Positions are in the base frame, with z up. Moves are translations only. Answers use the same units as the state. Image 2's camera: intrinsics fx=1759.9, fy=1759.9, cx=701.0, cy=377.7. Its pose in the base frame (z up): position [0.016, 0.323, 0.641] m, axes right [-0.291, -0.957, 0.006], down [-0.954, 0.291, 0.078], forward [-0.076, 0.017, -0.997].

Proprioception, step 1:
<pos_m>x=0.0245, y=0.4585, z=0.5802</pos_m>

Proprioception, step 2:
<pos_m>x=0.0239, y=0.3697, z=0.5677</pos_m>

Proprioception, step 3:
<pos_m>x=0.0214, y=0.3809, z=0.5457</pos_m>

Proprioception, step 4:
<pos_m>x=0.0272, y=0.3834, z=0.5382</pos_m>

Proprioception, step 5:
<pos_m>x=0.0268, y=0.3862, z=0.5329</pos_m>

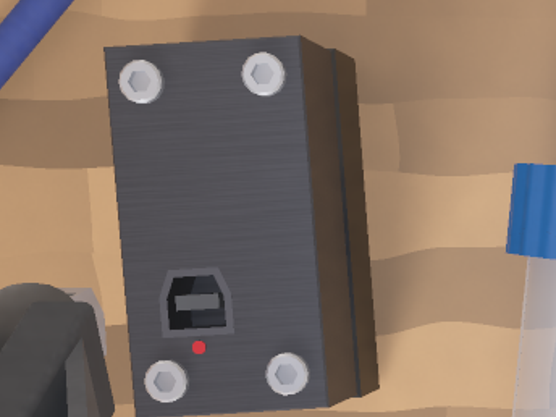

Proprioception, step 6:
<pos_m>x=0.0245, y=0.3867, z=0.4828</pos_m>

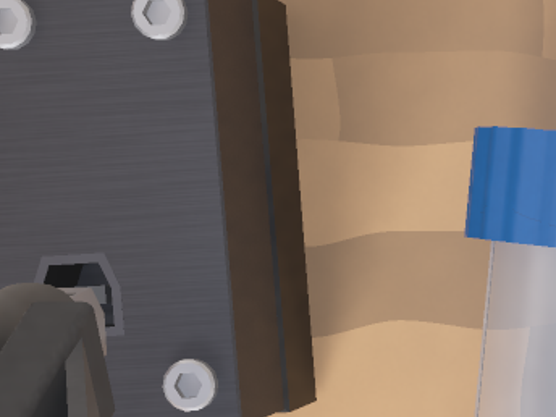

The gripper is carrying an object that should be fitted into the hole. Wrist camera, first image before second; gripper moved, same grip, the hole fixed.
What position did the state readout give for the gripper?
x=0.0245, y=0.3867, z=0.4828

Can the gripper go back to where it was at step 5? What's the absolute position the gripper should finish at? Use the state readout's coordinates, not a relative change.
x=0.0268, y=0.3862, z=0.5329
